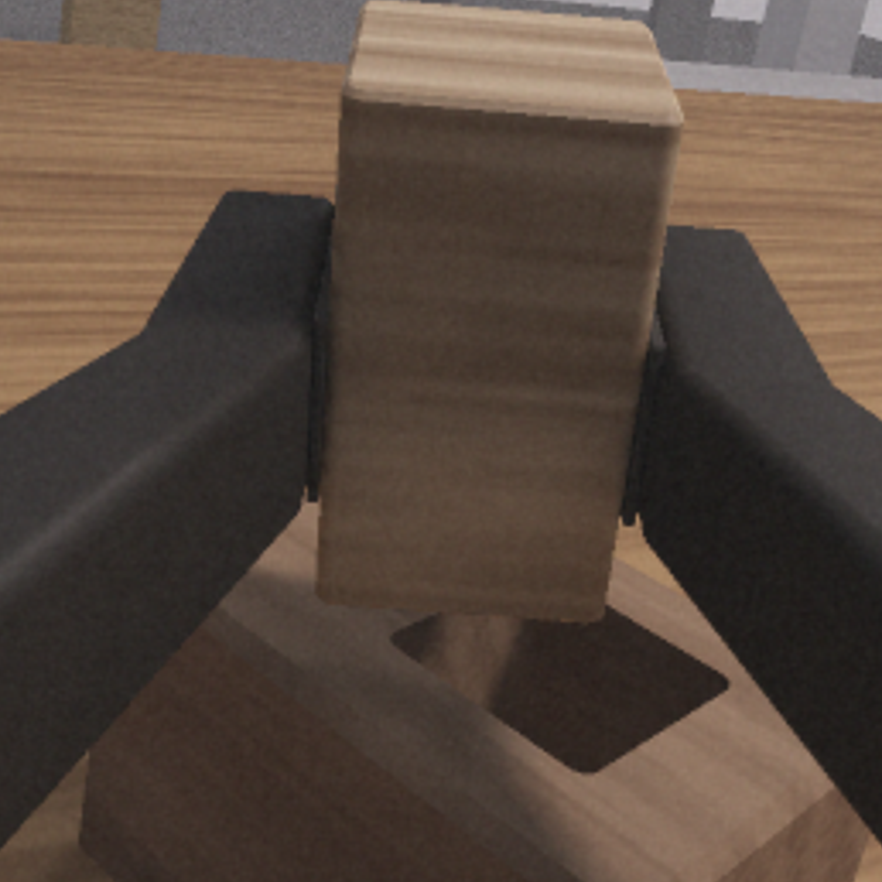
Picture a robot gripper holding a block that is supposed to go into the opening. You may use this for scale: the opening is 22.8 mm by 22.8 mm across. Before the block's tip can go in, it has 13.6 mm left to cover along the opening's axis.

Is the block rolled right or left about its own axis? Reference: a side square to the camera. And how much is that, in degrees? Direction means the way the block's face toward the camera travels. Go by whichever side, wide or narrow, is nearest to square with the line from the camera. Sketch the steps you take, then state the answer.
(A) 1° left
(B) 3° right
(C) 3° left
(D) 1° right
Across its bottom, its midline runs from [331, 521] to [587, 540]
Square to the camera, that would run from [332, 517] to [587, 545]
So it's rolled about 3° right
=> B

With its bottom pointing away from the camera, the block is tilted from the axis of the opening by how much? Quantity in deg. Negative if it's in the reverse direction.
8

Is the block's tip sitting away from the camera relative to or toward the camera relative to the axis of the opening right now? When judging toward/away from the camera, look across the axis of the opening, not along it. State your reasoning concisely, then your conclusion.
Bottom at [460, 531], opening at [561, 660]
Gap along the axis ≈ 13.6 mm
Pushed straight in, it lands at [431, 671]
Its miss has a component of 40.9 px toward the camera
Scale that way ≈ 6.44 px/mm
Offset = 40.9 / 6.44 = 6.4 mm
=> toward

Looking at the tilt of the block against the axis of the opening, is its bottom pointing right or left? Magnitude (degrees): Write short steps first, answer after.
Bottom at [460, 531]
30 mm back along its center line: [495, 194]
If it were straight, that would be at [530, 183]
The difference has a component of 29.3 px left
At about 13.47 px/mm, that's 29.3 / 13.47 = 2.2 mm
Its top leans asin(2.2 / 30) = 4° that way, so its bottom points right
=> right, 4°

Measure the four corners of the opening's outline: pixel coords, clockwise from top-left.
[381, 637], [543, 566], [737, 683], [585, 780]

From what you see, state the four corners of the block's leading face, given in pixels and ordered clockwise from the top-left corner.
[341, 451], [578, 469], [597, 624], [320, 604]

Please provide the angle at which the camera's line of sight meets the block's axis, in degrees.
54°

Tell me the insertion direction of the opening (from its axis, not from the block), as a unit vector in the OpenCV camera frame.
[-0.18, 0.93, 0.33]

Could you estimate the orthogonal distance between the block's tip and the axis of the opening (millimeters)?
12.5 mm
